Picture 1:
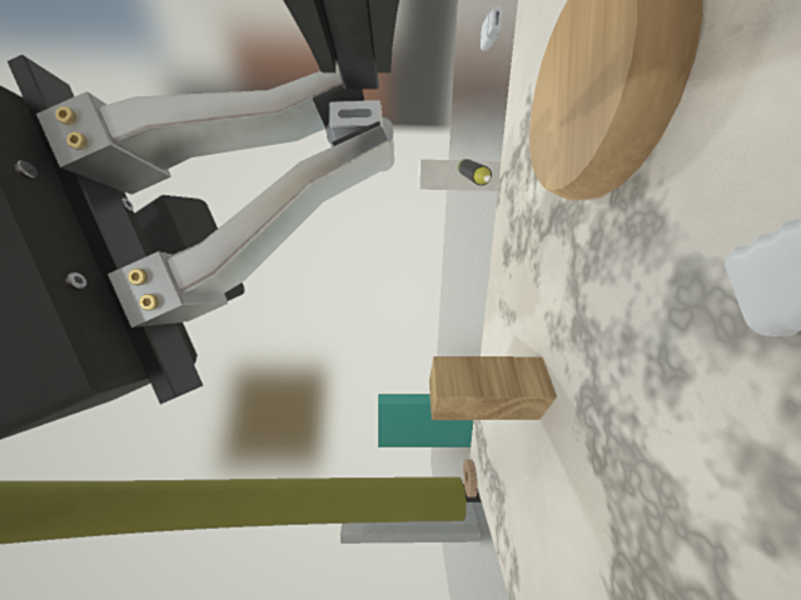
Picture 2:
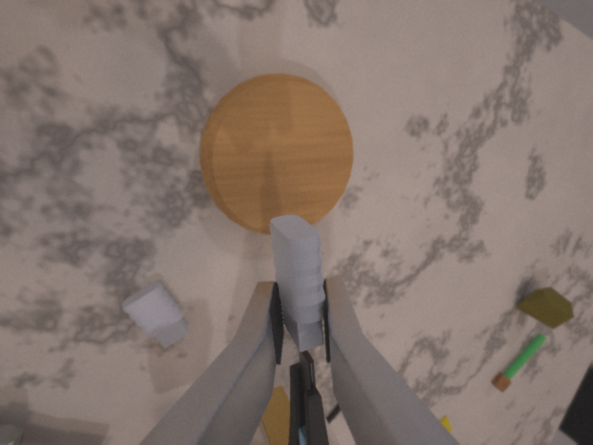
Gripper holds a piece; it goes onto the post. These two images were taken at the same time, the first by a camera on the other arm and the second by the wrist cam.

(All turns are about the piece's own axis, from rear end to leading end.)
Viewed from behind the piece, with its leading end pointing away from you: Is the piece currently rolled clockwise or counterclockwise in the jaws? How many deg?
22° counterclockwise
